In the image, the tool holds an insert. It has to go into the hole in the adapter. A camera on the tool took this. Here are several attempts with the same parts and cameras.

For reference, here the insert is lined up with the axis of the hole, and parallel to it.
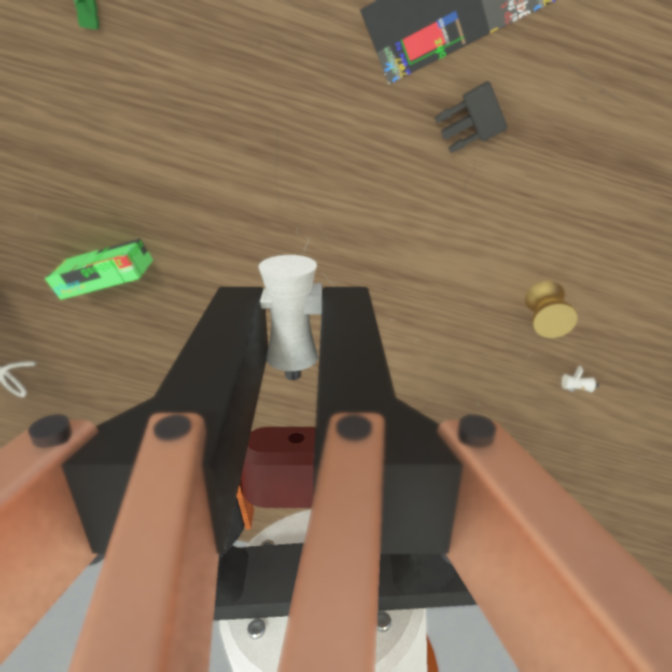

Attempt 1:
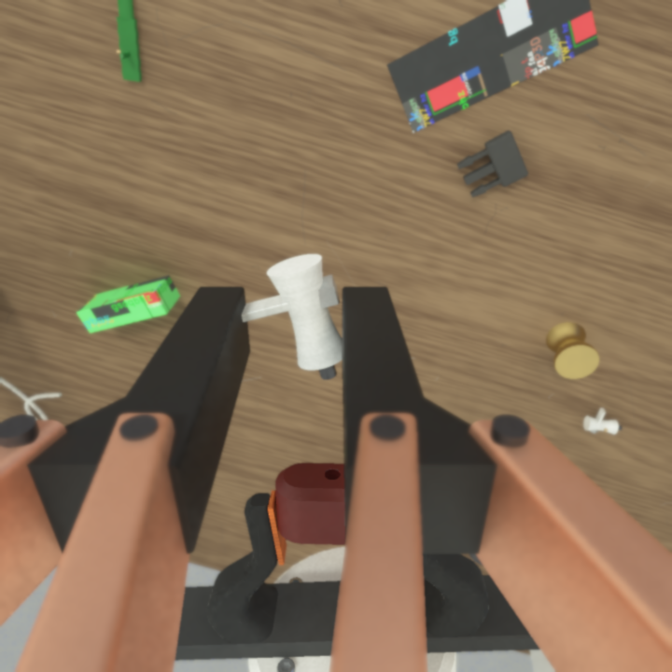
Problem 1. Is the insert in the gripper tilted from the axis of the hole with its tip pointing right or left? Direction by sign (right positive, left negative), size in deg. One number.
15

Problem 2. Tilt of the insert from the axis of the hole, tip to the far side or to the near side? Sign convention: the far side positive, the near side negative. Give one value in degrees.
-1

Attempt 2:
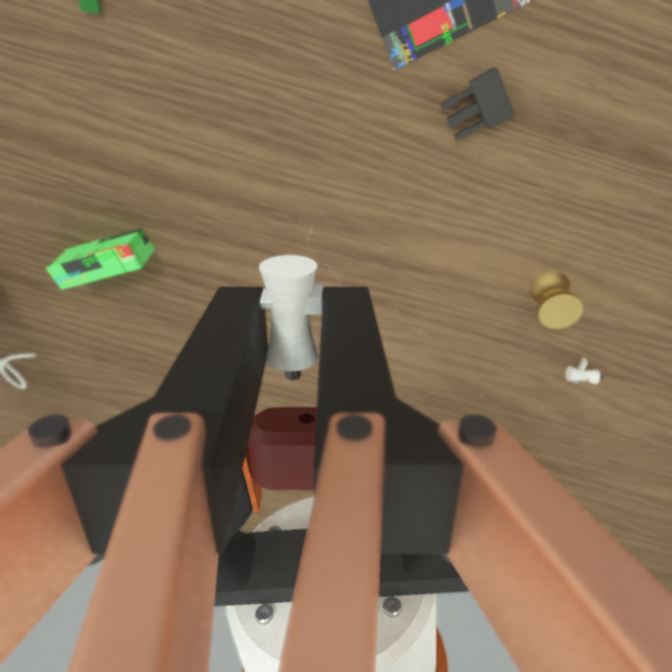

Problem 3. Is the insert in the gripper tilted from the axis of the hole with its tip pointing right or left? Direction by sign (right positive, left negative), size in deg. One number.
0

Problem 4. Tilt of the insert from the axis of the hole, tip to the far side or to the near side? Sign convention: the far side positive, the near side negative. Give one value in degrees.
0

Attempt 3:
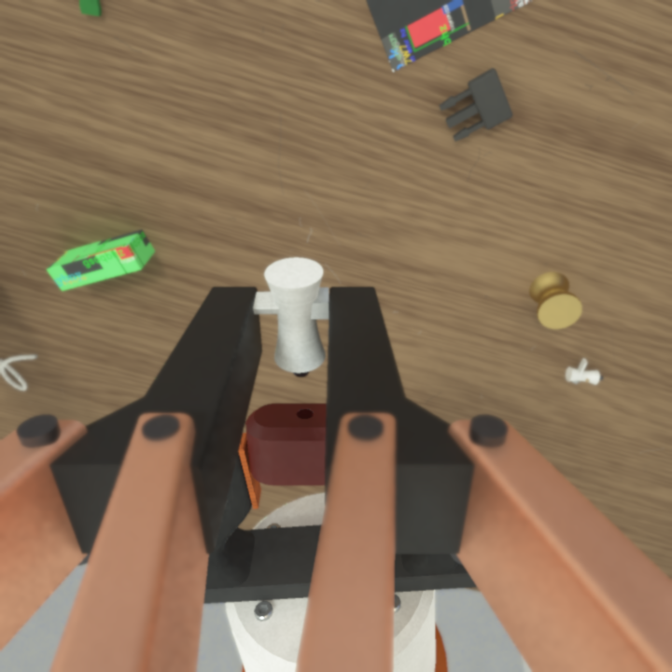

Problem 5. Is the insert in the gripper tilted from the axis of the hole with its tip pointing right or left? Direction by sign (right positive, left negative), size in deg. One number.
1

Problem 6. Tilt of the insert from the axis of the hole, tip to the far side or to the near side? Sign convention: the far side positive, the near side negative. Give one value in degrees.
9

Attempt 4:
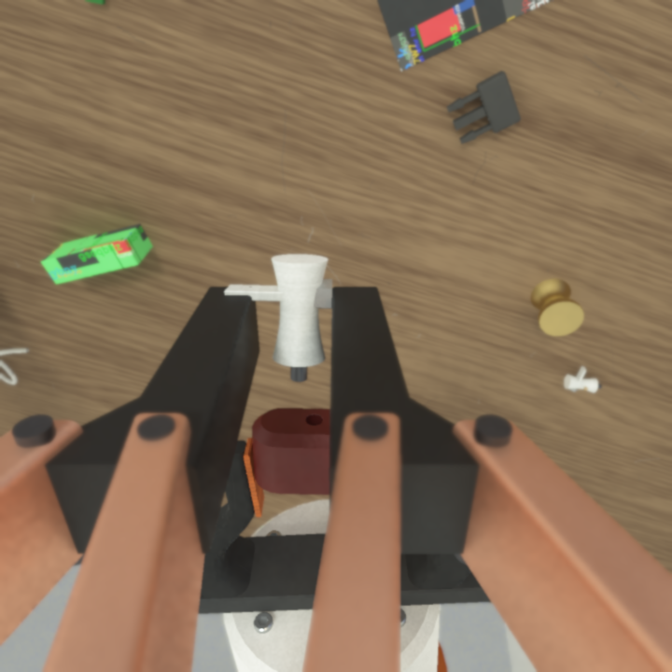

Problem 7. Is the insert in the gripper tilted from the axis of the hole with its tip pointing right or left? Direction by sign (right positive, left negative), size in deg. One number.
-1

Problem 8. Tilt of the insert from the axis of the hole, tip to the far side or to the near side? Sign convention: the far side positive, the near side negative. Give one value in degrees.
-12

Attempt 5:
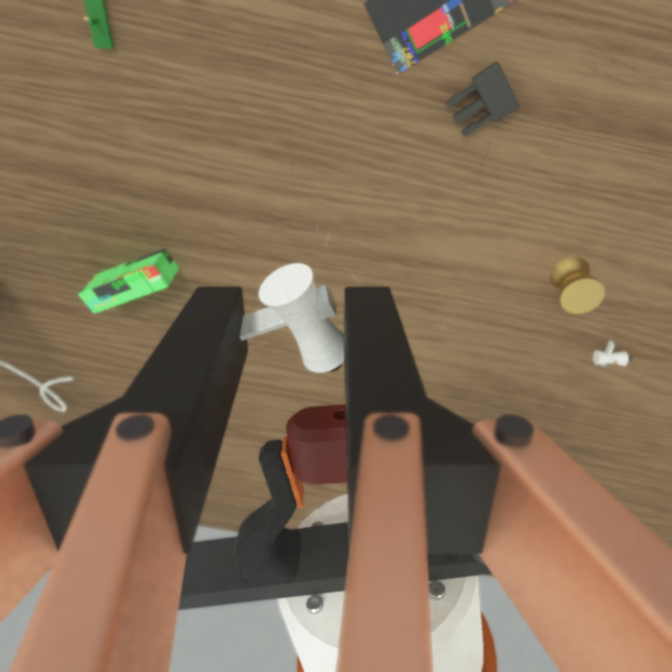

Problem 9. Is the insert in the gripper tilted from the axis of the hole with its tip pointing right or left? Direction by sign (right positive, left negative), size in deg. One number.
17

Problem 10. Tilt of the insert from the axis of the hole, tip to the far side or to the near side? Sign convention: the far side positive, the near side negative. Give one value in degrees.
16
